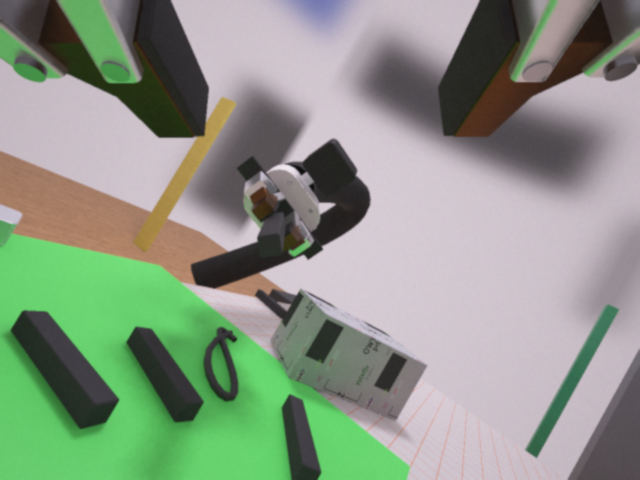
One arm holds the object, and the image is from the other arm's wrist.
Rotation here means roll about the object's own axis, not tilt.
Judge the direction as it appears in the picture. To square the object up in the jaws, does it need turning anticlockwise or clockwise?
Anticlockwise
